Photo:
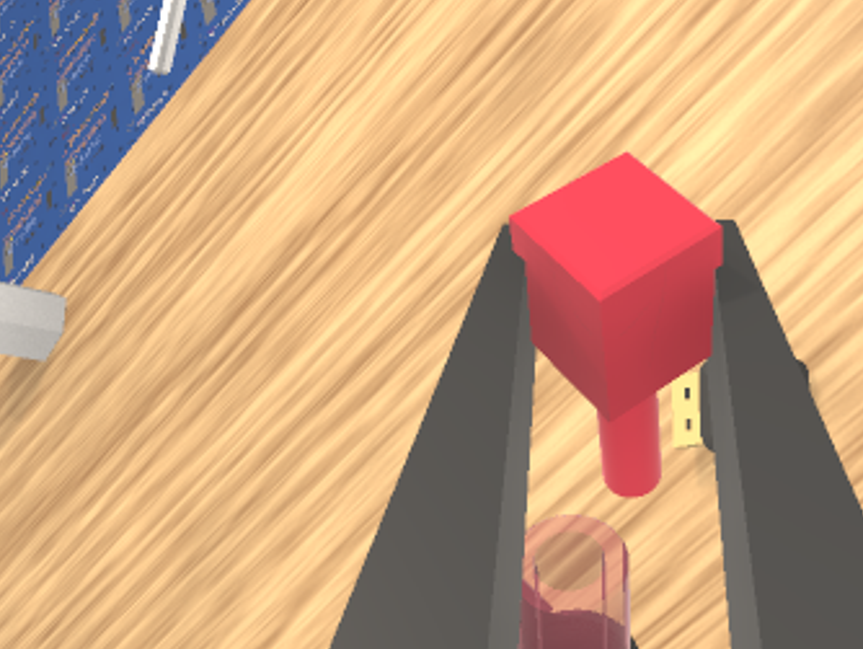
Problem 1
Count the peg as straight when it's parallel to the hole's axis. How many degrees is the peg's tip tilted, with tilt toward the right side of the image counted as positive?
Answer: 2°
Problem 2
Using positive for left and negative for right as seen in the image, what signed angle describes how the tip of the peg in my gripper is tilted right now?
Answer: -2°
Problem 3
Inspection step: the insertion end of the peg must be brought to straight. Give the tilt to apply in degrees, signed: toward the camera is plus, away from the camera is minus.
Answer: 6°
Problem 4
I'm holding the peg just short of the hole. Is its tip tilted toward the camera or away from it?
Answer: Away from the camera.
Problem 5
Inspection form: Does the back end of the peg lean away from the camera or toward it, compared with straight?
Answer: The back end leans 6° toward the camera.
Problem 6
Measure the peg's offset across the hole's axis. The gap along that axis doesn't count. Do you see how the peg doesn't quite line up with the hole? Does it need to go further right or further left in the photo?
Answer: It needs to go further left.
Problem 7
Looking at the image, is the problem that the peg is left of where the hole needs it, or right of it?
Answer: It's right of it.
